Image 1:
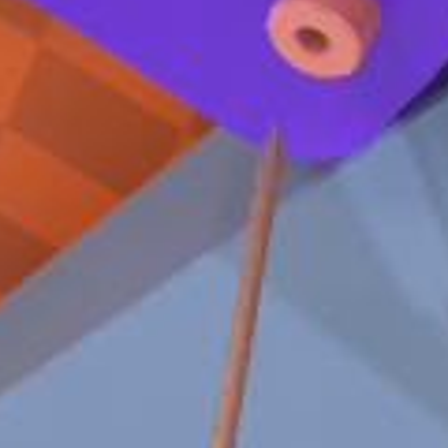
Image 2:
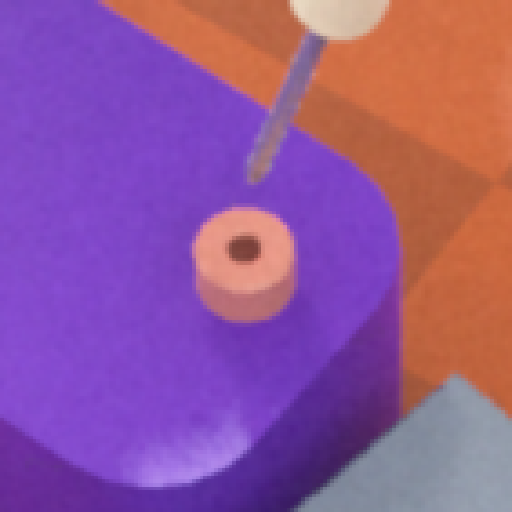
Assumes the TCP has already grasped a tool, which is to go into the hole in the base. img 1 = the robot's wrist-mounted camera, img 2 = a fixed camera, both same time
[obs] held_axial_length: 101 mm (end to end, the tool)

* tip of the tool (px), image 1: (277, 120)
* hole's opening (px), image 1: (312, 42)
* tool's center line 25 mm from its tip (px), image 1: (228, 409)
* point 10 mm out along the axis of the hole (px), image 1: (264, 130)
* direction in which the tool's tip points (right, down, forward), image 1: [0.15, -0.95, 0.26]
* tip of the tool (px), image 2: (250, 182)
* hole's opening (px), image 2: (244, 247)
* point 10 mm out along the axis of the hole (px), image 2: (241, 176)
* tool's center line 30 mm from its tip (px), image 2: (314, 43)
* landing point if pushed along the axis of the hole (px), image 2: (253, 245)
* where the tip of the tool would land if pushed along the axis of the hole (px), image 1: (319, 42)

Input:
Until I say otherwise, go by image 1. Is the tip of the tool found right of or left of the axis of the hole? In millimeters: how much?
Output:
right, 0.6 mm

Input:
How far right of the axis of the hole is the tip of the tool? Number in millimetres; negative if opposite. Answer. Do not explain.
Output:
0.6

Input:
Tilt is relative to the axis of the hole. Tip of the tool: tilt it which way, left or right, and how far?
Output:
17° to the right

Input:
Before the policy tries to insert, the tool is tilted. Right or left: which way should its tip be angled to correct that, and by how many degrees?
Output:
Right, 17 degrees

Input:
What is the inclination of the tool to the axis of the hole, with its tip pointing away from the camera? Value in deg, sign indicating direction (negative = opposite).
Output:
-7

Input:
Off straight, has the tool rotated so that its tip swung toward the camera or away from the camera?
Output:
Toward the camera

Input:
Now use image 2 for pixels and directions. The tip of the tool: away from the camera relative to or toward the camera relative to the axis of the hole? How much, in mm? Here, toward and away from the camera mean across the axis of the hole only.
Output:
away, 0.1 mm
